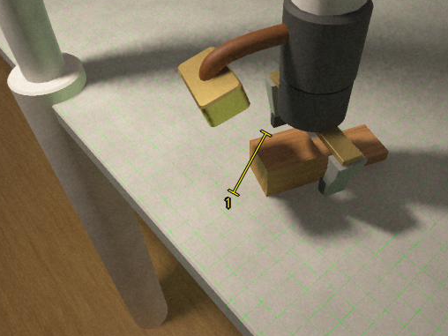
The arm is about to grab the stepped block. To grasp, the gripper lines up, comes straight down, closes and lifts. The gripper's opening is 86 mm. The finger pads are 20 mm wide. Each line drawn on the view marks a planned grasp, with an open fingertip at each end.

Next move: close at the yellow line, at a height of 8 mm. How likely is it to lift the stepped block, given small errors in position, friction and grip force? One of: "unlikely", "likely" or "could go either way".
unlikely
